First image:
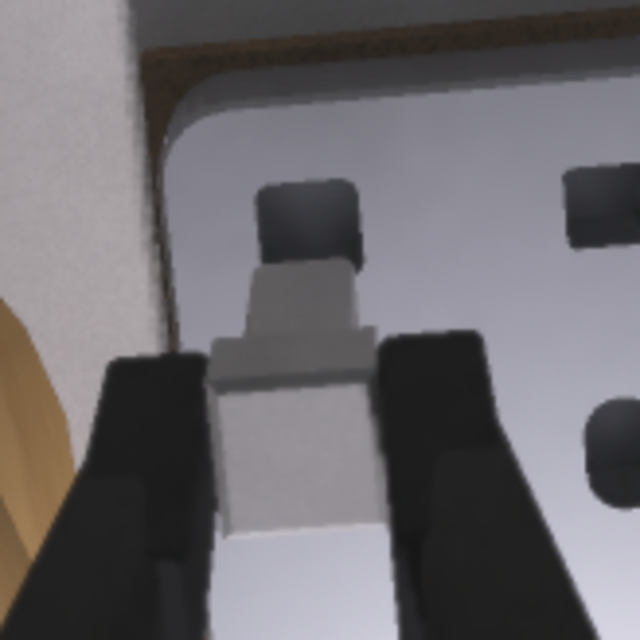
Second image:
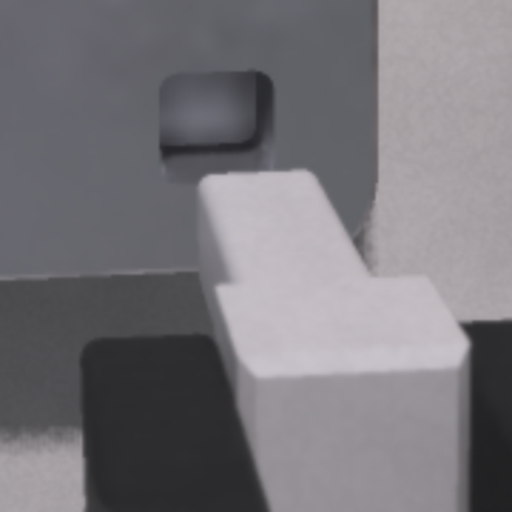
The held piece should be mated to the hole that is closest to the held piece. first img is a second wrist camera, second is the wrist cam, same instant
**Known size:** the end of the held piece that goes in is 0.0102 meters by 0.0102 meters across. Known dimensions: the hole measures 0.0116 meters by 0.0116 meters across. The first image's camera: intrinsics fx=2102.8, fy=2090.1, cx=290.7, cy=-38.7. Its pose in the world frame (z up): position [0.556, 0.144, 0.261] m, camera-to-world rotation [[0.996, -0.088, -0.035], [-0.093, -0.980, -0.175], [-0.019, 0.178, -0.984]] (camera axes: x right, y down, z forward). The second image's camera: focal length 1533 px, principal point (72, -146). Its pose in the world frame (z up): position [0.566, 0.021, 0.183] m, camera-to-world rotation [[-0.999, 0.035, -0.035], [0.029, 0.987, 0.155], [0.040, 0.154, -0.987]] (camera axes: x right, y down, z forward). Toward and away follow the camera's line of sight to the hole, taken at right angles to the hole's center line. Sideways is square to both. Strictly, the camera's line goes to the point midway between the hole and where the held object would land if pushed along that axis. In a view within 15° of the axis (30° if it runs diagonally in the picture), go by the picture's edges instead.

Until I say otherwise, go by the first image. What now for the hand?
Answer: It's lined up and straight, so guide it straight in.
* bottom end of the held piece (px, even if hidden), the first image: (306, 308)
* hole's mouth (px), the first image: (309, 231)
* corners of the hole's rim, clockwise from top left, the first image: (252, 185), (356, 176), (365, 276), (262, 284)
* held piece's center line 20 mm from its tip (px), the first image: (302, 383)
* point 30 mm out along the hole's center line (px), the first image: (306, 324)
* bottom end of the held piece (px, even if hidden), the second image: (257, 228)
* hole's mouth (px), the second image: (217, 128)
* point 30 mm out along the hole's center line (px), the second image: (266, 249)
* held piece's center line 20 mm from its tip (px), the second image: (304, 339)
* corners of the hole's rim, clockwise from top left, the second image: (158, 74), (273, 69), (274, 180), (160, 185)
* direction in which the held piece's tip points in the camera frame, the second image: [-0.05, -0.15, 0.99]
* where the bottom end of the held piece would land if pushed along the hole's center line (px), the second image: (217, 128)
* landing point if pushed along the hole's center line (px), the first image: (309, 230)
